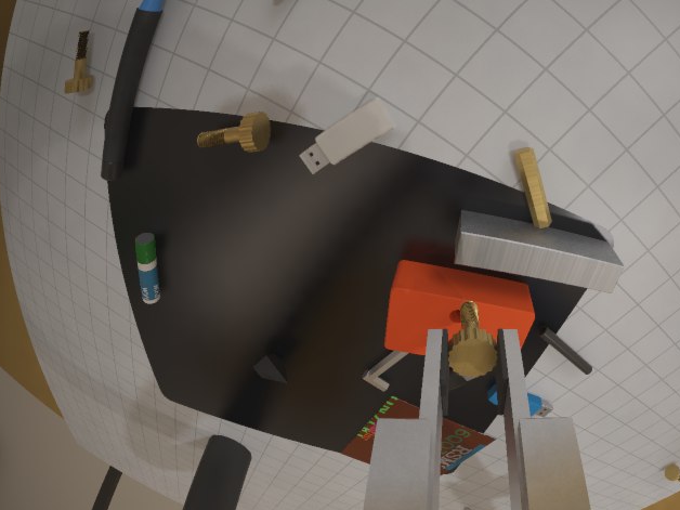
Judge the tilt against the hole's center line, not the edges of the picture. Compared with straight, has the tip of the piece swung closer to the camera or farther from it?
farther
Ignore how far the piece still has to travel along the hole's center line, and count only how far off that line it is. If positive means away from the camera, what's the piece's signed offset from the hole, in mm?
-13.5 mm
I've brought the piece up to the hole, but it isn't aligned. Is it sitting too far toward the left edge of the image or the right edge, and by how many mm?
The right edge, 5.3 mm
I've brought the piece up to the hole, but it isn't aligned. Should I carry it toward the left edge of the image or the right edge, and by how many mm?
The left edge, 5.3 mm
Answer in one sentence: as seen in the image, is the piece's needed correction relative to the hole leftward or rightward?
Its needed correction is leftward.
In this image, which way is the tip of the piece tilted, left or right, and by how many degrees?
Left, 1.9 degrees
